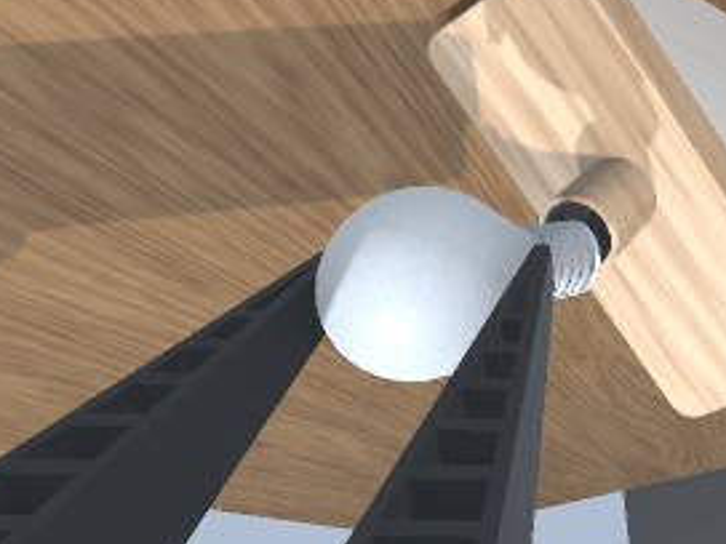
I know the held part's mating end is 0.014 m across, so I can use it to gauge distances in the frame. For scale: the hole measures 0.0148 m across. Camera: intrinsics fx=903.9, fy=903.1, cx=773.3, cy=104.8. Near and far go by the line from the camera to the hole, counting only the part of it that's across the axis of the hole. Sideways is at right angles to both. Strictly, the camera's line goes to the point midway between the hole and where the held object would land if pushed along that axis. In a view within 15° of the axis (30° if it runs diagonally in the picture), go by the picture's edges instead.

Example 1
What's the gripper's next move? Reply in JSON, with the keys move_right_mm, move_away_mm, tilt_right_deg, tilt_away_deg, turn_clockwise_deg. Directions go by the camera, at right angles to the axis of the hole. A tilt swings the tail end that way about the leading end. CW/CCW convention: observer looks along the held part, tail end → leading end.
{"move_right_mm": -2.7, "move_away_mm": 5.6, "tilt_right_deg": 27, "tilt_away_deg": 0, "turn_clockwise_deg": 0}
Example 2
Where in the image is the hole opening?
(577, 235)
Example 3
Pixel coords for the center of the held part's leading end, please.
(576, 256)
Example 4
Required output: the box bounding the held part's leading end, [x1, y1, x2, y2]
[552, 220, 601, 293]
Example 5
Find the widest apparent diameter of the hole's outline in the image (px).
74 px
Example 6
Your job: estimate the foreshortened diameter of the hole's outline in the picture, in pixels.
57 px
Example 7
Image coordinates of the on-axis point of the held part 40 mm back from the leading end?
(371, 290)
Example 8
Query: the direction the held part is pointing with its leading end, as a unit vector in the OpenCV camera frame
[0.58, 0.01, 0.81]
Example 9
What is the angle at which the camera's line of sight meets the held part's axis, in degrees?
48.5°
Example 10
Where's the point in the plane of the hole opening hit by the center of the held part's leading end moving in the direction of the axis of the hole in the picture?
(603, 229)
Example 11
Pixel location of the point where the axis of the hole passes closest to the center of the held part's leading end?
(549, 262)
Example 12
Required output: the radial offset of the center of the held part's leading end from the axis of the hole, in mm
6.2 mm
